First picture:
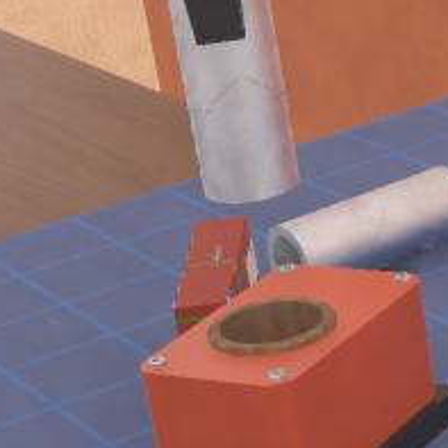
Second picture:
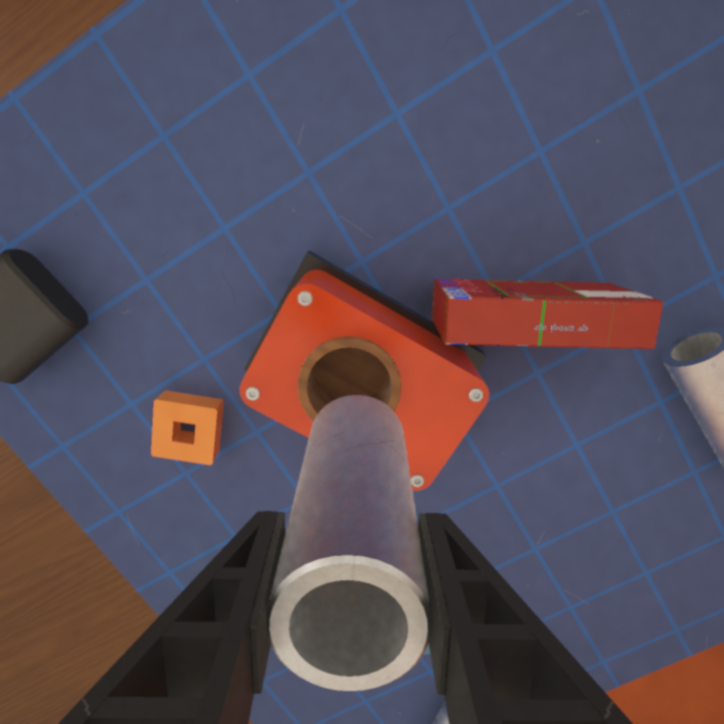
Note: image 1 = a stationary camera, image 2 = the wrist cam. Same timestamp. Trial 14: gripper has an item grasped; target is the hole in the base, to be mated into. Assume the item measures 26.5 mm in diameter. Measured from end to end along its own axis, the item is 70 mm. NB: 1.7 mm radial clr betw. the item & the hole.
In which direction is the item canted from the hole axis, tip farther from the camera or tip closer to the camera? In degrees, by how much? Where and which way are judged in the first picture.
0°

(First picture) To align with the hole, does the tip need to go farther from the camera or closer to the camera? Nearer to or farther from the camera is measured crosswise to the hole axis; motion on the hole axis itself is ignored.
Closer

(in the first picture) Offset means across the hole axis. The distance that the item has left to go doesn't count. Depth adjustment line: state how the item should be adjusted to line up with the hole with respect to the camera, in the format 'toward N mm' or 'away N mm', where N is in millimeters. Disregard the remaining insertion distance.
toward 3 mm
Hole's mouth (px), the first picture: (271, 322)
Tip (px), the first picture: (252, 186)
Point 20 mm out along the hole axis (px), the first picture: (259, 255)
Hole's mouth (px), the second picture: (349, 388)
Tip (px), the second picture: (356, 439)
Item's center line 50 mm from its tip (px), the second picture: (352, 550)
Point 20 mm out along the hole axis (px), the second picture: (347, 410)
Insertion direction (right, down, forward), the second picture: [0.01, -0.30, 0.95]
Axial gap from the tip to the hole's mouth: 39 mm
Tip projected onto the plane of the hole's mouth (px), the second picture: (359, 391)
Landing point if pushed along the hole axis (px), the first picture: (275, 316)
